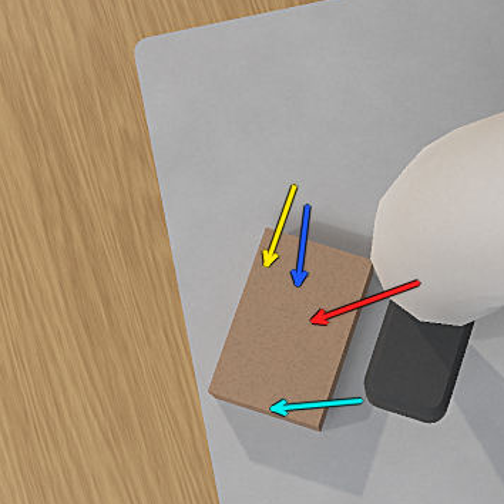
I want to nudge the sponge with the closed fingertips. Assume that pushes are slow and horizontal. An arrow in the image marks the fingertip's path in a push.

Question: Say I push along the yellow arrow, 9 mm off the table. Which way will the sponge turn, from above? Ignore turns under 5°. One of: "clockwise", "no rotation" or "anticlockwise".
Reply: anticlockwise
